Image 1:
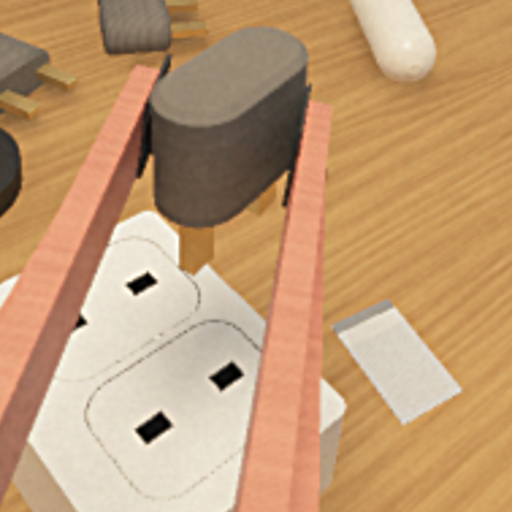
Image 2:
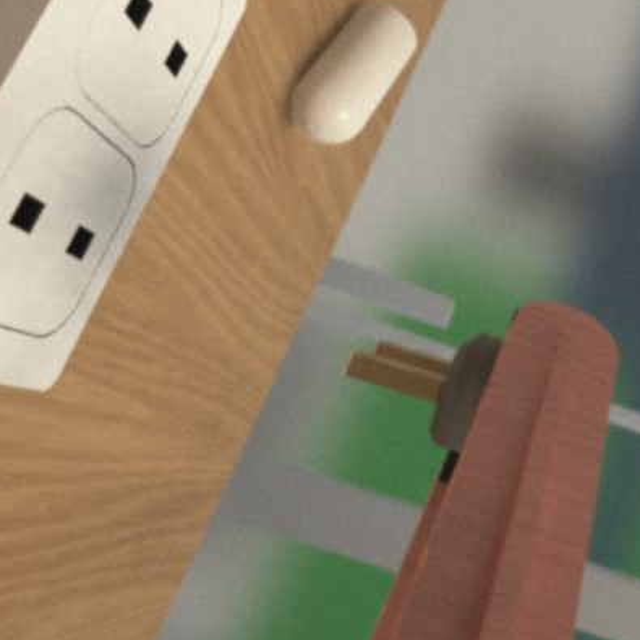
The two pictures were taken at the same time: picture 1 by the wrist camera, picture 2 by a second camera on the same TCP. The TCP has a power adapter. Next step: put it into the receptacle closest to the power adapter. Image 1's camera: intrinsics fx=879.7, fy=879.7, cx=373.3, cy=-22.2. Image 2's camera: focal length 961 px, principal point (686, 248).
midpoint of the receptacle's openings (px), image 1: (191, 401)
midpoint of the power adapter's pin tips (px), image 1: (229, 234)
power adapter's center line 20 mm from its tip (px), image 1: (231, 165)
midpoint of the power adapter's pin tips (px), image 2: (363, 355)
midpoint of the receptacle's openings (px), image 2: (55, 229)
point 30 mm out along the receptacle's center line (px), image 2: (227, 289)
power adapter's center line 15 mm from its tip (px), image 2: (441, 379)
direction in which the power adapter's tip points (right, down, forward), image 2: [-0.94, -0.32, -0.11]
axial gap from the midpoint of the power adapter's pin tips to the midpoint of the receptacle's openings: 55.3 mm
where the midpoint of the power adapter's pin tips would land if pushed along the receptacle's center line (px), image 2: (61, 251)
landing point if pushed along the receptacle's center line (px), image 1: (217, 394)

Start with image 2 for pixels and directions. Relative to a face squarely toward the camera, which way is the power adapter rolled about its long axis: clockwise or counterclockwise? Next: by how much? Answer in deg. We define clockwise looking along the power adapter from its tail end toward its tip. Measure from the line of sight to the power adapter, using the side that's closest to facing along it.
8.8° counterclockwise

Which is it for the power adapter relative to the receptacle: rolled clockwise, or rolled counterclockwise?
counterclockwise

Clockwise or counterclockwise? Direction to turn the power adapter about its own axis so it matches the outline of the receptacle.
clockwise

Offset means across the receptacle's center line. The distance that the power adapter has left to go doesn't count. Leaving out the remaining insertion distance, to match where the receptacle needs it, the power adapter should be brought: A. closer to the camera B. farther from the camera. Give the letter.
A

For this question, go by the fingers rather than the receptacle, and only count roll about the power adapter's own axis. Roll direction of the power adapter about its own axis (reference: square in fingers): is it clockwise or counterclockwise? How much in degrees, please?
29.4° clockwise

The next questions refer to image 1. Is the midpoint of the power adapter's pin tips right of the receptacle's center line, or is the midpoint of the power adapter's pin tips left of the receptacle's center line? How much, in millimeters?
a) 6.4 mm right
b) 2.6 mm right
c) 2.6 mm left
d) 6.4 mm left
a
